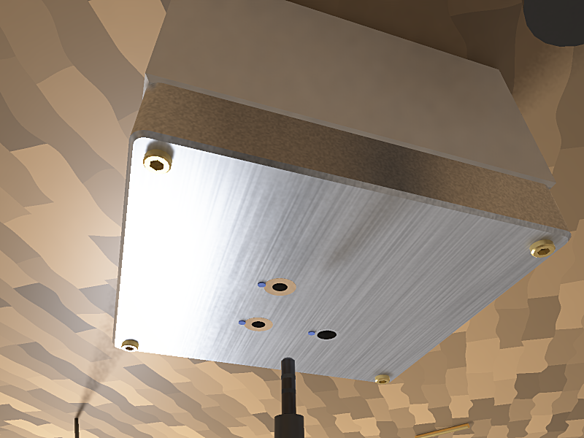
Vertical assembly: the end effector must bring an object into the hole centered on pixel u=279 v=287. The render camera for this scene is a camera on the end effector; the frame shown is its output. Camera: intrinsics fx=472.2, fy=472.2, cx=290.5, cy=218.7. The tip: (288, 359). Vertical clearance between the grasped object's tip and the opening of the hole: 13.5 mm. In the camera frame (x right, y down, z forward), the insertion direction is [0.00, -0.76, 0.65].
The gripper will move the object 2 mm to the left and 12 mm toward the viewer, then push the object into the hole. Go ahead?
Not yet. Swing the object's tail end 4 degrees toward the viewer, pivoting on its tip. Then make that move, and guide it straight in.
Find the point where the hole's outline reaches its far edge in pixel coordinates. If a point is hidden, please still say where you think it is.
(279, 291)
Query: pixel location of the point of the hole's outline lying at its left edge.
(272, 286)
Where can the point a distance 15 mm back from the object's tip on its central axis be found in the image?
(289, 421)
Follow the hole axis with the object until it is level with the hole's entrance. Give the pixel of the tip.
(288, 311)
